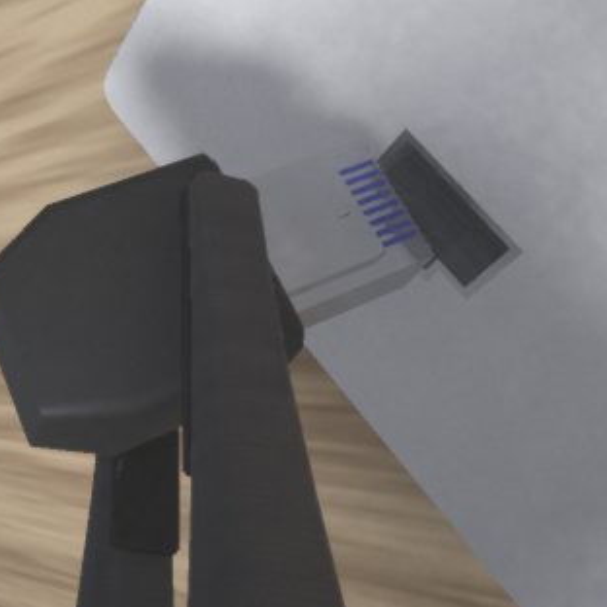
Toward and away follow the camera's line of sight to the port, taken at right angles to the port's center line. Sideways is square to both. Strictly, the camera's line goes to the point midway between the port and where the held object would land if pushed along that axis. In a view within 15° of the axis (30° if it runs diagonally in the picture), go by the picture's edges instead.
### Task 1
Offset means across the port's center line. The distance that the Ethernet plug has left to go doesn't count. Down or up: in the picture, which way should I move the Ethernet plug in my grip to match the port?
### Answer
down
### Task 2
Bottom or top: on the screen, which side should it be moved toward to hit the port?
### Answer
bottom
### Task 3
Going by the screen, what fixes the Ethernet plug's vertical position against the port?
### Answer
Bring it lower
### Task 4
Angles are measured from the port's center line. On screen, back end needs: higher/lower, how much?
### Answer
Lower, 13°
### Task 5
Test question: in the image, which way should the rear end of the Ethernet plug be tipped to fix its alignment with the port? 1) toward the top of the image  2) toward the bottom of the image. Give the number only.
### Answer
2
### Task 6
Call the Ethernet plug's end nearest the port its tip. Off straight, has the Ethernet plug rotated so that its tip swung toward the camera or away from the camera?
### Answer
Toward the camera
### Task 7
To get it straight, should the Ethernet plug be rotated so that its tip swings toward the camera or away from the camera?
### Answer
Away from the camera
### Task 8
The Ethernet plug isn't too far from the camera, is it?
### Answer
Yes, it is.
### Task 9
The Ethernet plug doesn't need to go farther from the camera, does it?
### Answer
No, it doesn't.
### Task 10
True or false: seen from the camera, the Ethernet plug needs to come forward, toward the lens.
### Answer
True
